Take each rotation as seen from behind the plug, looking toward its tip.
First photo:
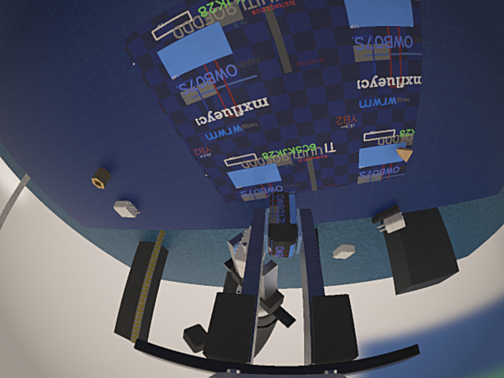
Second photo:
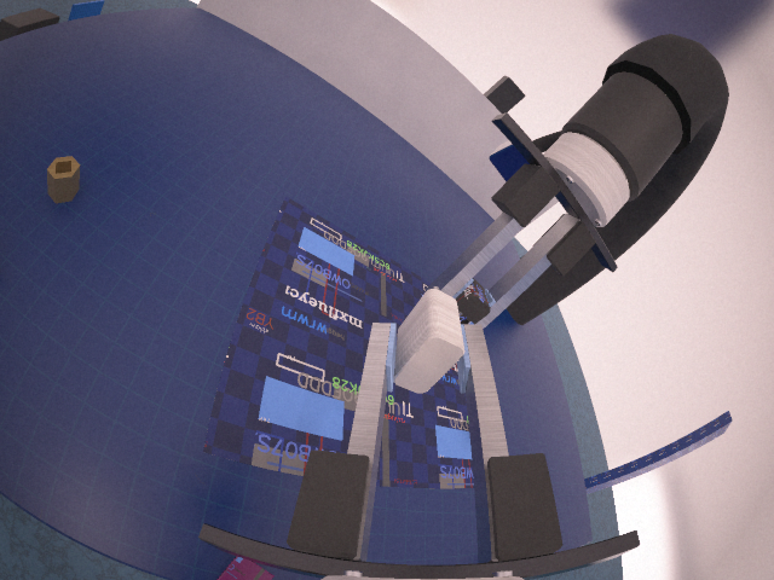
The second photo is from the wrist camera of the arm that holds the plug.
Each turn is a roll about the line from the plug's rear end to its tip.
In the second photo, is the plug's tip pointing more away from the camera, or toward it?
Away

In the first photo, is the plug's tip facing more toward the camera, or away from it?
Toward

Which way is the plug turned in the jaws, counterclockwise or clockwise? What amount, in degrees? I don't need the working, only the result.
Clockwise, 30.4 deg
